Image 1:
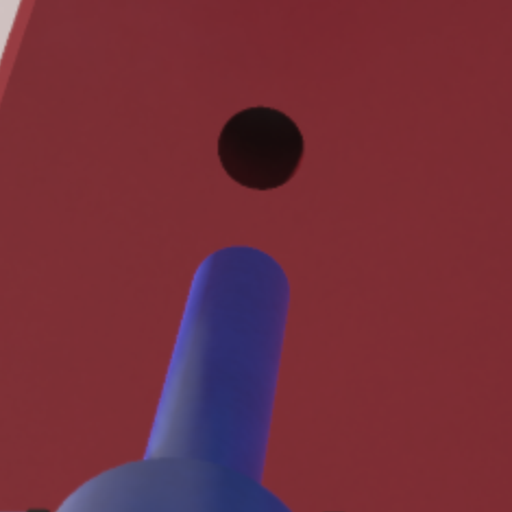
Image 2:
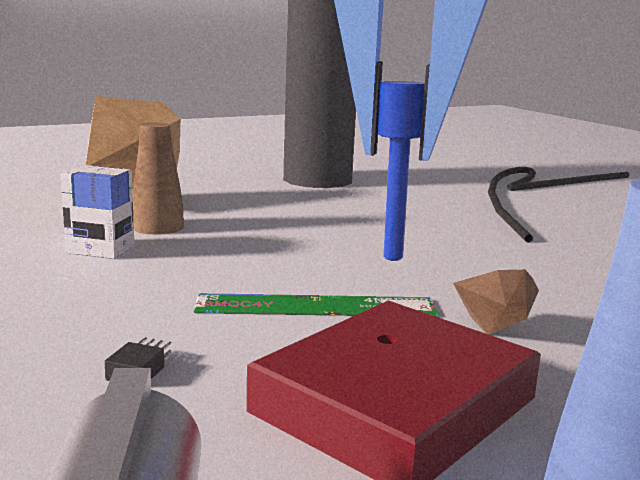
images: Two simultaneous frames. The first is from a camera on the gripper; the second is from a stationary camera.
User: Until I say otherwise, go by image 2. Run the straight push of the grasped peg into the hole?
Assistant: Yes. It's lined up and straight, so push it straight in.

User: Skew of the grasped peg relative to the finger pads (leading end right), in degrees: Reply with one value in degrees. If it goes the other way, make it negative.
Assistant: 1
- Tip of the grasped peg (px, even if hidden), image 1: (241, 288)
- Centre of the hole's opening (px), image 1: (261, 148)
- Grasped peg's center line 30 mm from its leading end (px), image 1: (202, 475)
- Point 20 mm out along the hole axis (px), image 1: (248, 234)
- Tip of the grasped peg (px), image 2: (393, 258)
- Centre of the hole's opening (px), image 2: (386, 339)
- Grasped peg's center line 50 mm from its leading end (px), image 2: (401, 113)
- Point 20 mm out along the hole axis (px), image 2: (390, 287)
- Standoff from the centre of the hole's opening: 31 mm
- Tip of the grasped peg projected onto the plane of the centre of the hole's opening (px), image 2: (387, 339)
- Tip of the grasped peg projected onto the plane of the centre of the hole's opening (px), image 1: (262, 148)
